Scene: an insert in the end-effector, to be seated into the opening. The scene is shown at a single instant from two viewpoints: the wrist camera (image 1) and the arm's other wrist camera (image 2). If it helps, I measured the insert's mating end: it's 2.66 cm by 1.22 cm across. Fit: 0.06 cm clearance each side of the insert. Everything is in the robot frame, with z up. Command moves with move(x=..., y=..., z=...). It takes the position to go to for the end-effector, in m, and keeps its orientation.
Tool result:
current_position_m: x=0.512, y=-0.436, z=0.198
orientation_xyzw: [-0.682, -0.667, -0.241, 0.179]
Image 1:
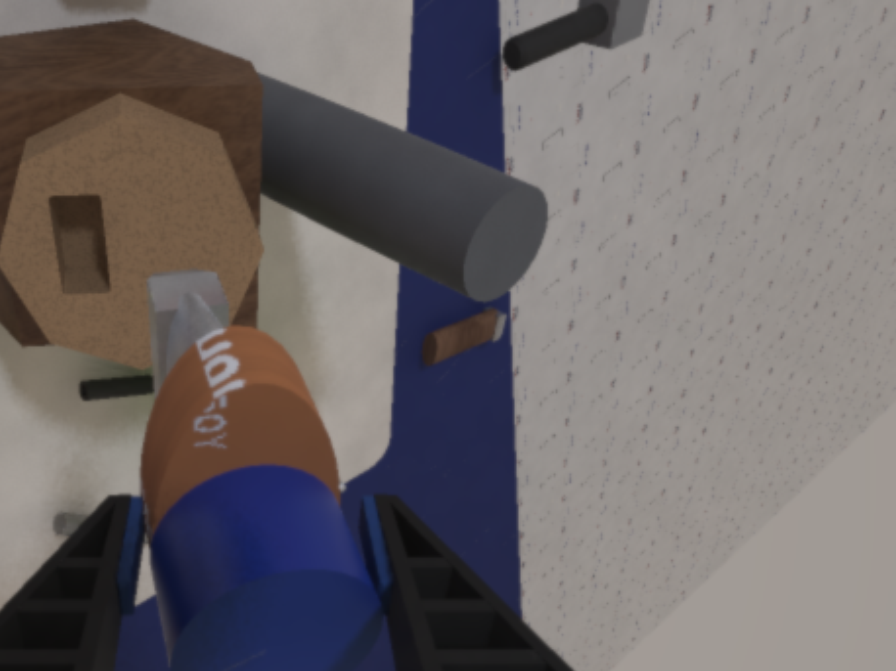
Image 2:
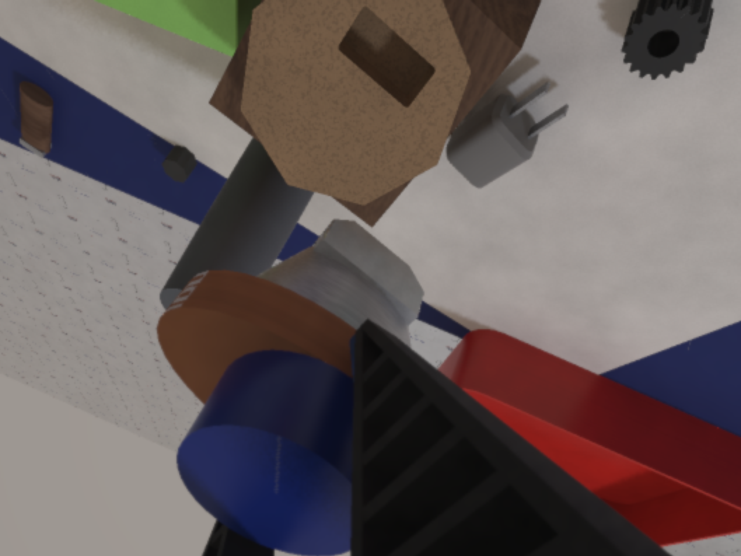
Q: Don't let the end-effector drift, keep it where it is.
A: move(x=0.512, y=-0.436, z=0.198)
